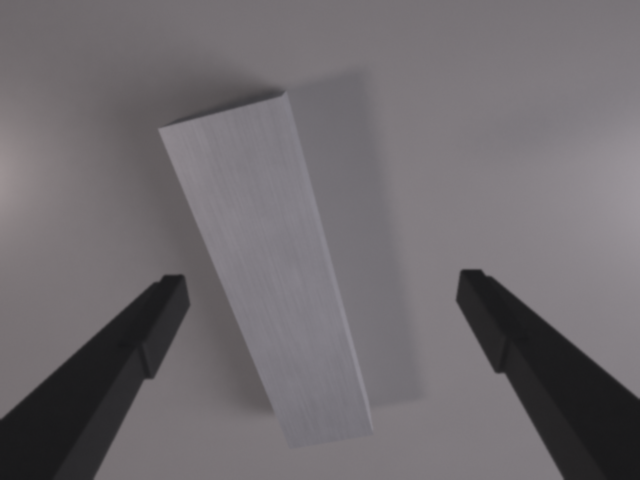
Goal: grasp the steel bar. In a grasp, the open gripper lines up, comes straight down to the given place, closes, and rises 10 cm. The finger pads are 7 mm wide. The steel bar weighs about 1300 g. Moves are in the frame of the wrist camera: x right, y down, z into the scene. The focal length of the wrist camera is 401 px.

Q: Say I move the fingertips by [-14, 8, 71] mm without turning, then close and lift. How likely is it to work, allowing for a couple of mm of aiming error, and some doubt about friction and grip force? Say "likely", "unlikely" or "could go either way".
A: could go either way
